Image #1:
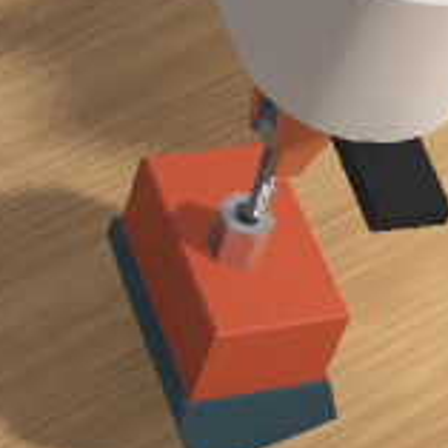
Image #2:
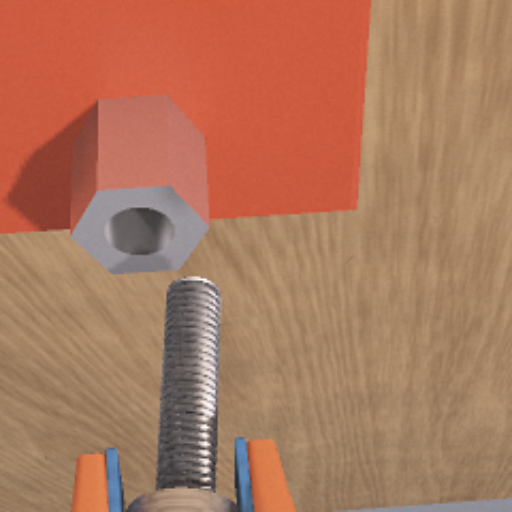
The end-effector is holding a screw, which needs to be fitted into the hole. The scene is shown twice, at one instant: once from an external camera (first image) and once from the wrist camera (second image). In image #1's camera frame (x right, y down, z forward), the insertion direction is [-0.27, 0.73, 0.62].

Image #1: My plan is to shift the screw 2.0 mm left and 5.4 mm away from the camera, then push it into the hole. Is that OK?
No. Swing the screw's tail end 3 degrees right and 3 degrees towards the camera, pivoting on its tip. Then make that move, and slide it straight in.
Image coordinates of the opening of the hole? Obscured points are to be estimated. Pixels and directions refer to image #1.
[247, 213]
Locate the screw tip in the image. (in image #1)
[256, 211]
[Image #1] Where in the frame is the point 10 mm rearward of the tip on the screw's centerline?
[264, 184]
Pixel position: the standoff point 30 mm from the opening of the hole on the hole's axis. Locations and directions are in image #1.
[276, 136]
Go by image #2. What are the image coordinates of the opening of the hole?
[139, 231]
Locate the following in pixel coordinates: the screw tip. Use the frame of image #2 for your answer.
[193, 292]
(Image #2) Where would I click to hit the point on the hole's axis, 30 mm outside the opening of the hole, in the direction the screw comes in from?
[143, 463]
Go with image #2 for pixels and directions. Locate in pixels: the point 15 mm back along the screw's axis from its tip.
[189, 408]
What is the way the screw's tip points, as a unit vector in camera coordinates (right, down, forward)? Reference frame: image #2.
[0.03, -0.85, 0.53]
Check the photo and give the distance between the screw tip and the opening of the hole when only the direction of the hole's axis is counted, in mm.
7.7
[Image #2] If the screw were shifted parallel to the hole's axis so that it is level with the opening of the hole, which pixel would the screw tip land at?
[191, 238]
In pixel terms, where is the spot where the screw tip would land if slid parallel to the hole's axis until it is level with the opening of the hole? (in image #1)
[248, 231]
